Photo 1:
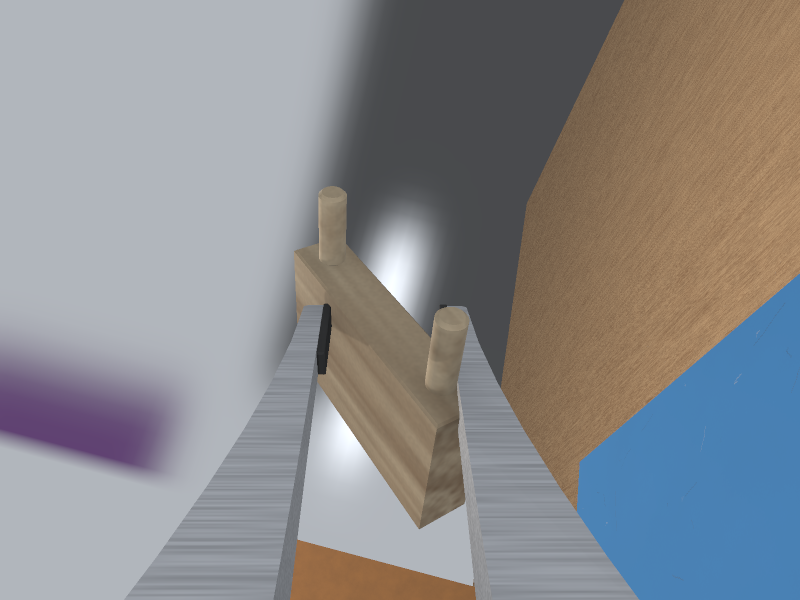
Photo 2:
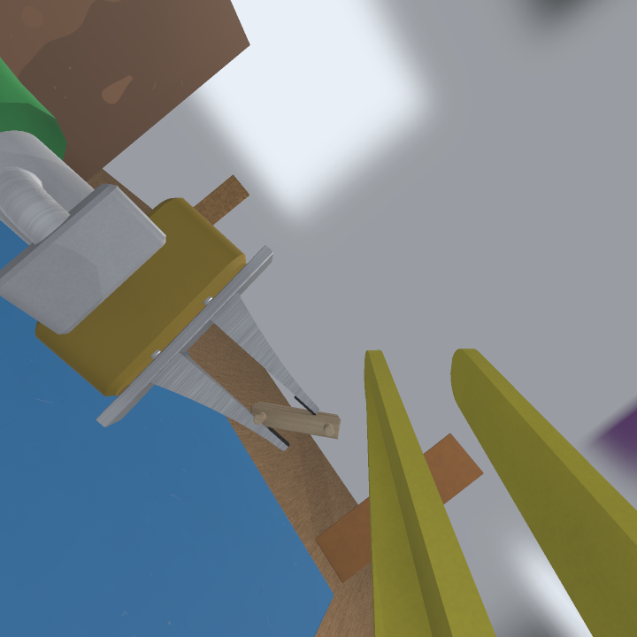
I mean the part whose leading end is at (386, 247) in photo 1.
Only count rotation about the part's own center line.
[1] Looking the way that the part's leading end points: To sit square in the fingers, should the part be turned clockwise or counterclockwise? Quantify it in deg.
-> 32 degrees counterclockwise
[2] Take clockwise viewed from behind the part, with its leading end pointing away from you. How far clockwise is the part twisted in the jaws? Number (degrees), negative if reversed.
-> 32
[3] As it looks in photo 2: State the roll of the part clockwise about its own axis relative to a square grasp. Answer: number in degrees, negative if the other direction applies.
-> -32
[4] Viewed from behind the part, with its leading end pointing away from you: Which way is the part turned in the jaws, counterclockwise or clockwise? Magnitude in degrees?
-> 32 degrees clockwise
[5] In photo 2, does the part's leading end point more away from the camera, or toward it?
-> Toward
